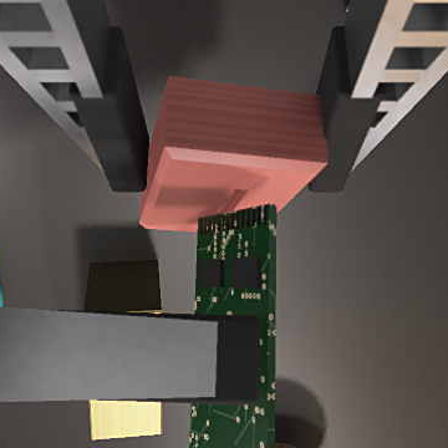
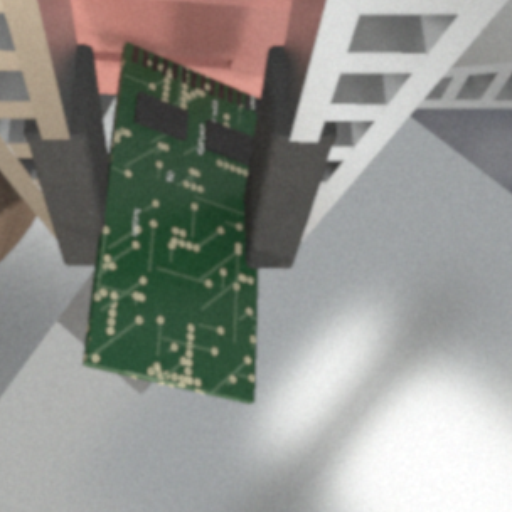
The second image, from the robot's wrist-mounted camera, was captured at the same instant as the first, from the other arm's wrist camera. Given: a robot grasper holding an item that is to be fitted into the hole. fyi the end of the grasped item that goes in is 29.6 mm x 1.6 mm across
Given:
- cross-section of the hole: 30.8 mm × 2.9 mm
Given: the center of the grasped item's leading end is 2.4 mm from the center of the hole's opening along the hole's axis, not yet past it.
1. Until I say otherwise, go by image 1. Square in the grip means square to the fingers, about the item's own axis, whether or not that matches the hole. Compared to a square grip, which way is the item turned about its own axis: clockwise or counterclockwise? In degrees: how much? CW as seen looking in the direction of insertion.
clockwise, 31°

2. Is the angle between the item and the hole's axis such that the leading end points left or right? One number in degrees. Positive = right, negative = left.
1

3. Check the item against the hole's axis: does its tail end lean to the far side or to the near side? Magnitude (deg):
far side, 10°

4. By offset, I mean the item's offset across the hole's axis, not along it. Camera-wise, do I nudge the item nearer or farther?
farther

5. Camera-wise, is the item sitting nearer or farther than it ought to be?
nearer

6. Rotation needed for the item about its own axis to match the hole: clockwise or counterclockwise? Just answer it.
counterclockwise

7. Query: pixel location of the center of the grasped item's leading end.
(233, 211)

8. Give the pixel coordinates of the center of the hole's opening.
(225, 212)

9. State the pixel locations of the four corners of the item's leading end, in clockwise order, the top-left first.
(197, 218), (269, 203), (276, 203), (204, 218)

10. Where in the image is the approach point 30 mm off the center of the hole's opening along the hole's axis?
(223, 350)

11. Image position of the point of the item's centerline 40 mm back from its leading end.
(228, 412)

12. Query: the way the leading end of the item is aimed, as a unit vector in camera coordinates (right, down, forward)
[0.03, -0.97, 0.22]

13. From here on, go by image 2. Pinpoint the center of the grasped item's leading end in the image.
(195, 72)

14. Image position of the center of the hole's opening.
(150, 60)

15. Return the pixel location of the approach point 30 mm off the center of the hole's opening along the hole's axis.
(166, 207)

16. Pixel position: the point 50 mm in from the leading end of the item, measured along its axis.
(176, 335)

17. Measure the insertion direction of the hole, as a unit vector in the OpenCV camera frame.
[-0.09, -0.90, 0.44]

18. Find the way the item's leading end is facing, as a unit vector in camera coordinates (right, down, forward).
[0.08, -0.89, 0.45]

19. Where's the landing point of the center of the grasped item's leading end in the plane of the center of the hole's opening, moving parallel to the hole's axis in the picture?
(194, 62)

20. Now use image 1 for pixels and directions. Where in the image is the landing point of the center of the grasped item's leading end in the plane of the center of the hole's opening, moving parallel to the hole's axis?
(233, 201)

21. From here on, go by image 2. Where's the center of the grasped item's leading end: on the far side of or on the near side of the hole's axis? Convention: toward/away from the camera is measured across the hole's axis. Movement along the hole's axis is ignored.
far side

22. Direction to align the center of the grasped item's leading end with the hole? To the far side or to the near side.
near side
